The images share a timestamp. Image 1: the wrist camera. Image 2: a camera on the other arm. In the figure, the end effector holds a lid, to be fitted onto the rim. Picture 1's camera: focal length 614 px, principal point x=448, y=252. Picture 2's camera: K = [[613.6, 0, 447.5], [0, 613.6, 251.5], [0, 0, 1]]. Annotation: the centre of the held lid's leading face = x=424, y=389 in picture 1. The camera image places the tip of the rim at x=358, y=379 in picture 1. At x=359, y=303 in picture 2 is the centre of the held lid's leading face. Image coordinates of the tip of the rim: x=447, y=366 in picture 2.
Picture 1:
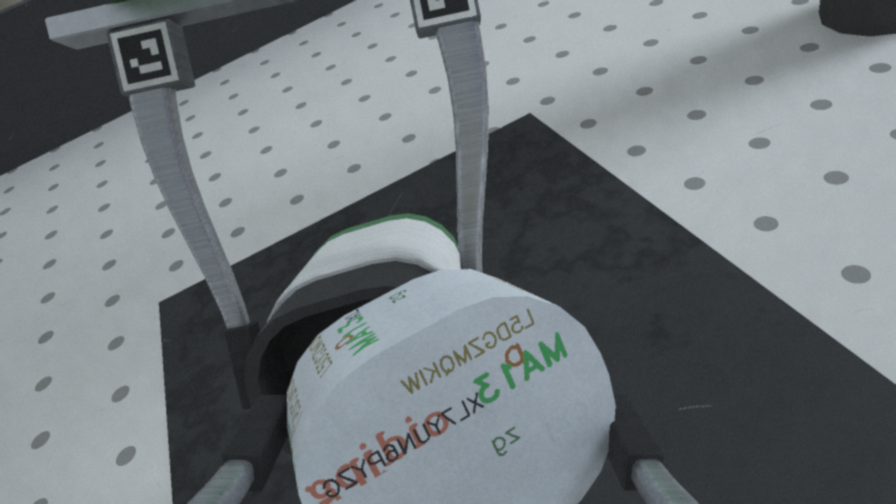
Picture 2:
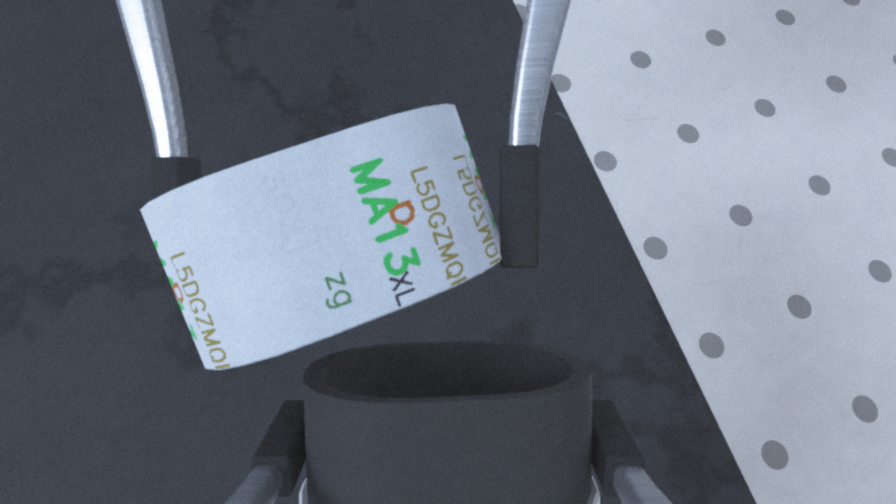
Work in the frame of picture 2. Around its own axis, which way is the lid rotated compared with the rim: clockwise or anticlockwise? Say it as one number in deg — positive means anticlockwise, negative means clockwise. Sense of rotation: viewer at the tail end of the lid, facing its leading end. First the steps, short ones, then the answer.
Across its leading end, its midline runs from x=209, y=361 to x=497, y=250
Matched to the rim, that would run from x=213, y=356 to x=502, y=251
So it's rolled about 7° anticlockwise
=> 7

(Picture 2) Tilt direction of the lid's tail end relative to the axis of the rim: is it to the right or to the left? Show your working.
Leading end at x=359, y=303
30 mm back along its center line: x=306, y=161
If it were straight, that would be at x=355, y=153
The difference has a component of 49.4 px to the left
At about 5.12 px/mm, that's 49.4 / 5.12 = 9.6 mm
Its tail end leans asin(9.6 / 30) = 19° that way, so its leading end points to the right
=> Left

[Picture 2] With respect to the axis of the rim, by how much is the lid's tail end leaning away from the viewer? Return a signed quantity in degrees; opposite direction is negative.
0

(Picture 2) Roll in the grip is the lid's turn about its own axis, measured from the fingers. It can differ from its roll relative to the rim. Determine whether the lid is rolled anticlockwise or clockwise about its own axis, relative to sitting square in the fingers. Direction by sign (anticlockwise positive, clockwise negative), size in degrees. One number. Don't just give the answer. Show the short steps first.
Across its leading end, its midline runs from x=209, y=361 to x=497, y=250
Square in the fingers, that would run from x=232, y=343 to x=503, y=258
So it's rolled about 25° anticlockwise
=> 25
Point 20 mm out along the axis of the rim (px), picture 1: x=346, y=419
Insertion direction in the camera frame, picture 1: [-0.01, -0.24, 0.97]
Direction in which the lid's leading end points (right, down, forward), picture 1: [-0.31, -0.14, 0.94]
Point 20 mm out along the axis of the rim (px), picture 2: x=445, y=268
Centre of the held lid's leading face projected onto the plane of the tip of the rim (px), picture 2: x=361, y=368
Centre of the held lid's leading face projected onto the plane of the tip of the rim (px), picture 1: x=425, y=364

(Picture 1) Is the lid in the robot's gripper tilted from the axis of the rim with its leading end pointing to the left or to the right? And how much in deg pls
16 deg left

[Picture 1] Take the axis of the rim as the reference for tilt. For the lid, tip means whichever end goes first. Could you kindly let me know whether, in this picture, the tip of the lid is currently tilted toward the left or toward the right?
The tip is tilted toward the left.
